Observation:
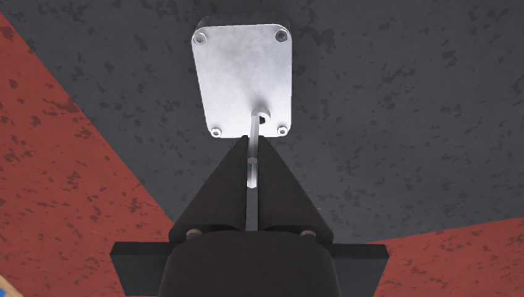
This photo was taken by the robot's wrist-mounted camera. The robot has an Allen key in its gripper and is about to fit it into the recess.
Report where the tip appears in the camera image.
(255, 118)
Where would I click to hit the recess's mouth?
(260, 120)
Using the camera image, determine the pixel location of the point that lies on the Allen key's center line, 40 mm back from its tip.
(252, 165)
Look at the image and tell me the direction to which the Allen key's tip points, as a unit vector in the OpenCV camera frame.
[0.03, -0.64, 0.77]
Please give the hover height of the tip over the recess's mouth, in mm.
2.1 mm
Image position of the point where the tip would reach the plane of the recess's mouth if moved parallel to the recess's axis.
(255, 116)
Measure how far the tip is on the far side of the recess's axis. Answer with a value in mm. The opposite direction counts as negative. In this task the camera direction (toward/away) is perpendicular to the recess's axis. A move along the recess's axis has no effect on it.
-2.5
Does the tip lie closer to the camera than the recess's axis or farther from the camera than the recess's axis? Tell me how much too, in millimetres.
Closer, 2.5 mm
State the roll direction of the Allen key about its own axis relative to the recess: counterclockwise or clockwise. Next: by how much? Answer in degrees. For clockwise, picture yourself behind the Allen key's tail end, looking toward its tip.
Hard to tell from this view: somewhere between 29 degrees clockwise and 3 degrees counterclockwise. A closer look or another angle would help.
